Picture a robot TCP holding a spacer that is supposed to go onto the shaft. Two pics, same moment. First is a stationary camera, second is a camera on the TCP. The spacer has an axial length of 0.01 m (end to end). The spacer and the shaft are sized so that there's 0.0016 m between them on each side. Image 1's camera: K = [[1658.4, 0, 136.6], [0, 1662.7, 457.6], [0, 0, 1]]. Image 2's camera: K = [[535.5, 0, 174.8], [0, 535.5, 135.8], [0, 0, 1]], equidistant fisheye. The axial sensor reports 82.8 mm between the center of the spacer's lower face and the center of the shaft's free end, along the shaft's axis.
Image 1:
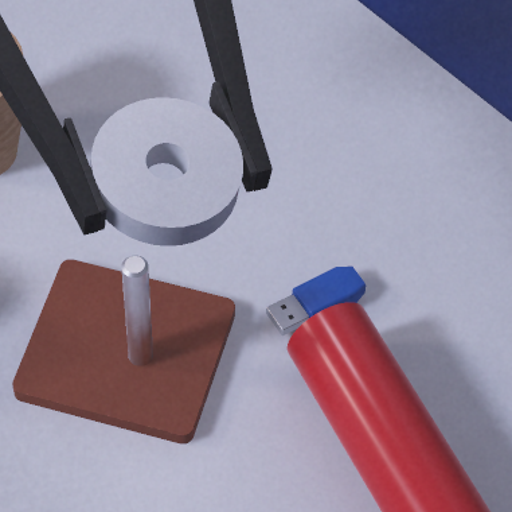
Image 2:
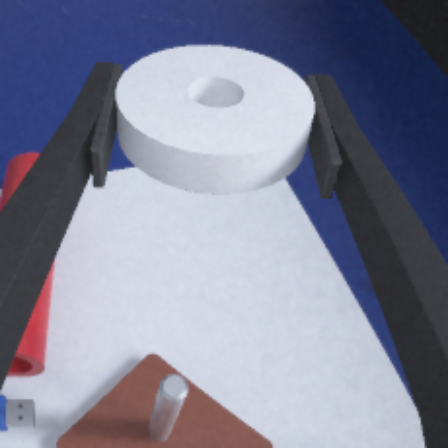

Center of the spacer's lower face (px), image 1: (164, 181)
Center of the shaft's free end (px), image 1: (134, 264)
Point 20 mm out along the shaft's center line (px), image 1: (132, 230)
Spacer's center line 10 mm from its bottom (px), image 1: (167, 162)
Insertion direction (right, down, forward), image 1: [0.04, 0.46, 0.88]
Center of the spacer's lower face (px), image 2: (212, 129)
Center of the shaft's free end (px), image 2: (174, 386)
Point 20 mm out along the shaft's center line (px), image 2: (181, 363)
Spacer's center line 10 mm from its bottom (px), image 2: (215, 92)
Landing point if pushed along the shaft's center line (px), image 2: (173, 304)
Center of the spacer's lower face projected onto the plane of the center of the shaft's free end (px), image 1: (169, 334)

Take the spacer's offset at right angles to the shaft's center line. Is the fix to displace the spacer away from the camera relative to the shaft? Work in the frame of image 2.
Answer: No

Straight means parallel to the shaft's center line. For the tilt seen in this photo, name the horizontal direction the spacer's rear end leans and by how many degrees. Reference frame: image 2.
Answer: Left, 6°

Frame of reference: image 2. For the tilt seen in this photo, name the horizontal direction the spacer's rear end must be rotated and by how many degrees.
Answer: Right, 6°

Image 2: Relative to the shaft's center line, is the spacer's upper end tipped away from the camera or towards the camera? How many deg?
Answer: Away, 5 deg
